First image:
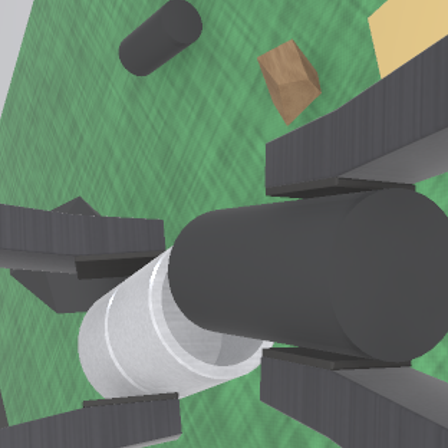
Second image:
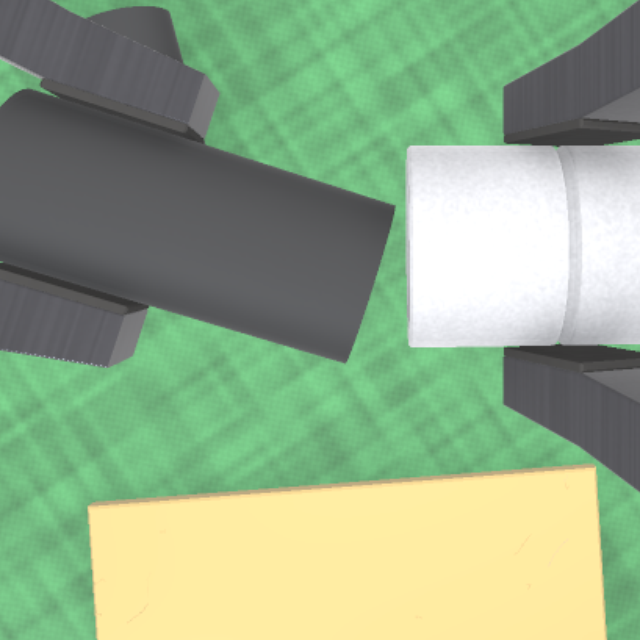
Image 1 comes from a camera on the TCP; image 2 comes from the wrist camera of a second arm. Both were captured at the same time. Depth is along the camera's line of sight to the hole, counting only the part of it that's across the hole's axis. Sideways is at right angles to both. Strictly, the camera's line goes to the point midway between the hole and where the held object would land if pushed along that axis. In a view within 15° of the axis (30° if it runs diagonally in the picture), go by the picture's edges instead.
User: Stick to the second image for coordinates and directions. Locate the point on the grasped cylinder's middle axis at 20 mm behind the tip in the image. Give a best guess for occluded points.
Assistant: (218, 237)

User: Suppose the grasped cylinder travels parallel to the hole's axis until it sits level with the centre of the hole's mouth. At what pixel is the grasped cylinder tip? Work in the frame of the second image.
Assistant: (408, 283)

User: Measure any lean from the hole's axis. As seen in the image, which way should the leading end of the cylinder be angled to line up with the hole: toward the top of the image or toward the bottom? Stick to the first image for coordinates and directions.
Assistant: bottom

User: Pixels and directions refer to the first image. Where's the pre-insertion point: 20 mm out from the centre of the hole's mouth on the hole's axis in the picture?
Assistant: (279, 271)

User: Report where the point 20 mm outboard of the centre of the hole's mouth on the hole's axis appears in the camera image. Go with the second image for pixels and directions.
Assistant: (251, 247)

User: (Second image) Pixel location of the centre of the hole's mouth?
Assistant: (407, 246)

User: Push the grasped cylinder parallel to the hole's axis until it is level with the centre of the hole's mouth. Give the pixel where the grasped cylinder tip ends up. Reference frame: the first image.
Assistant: (211, 279)

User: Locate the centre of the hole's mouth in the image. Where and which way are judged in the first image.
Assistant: (217, 305)

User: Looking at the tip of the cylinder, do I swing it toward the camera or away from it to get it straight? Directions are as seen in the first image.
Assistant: Toward

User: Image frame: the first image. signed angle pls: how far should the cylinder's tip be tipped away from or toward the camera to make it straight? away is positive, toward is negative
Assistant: -11°

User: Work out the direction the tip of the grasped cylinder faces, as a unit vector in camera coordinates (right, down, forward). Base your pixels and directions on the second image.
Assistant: [0.95, 0.30, 0.12]

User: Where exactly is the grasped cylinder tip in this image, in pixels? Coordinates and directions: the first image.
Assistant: (224, 271)

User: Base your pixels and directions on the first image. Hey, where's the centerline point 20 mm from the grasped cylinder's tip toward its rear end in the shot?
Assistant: (285, 272)

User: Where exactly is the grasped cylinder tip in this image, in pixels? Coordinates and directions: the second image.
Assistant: (370, 283)
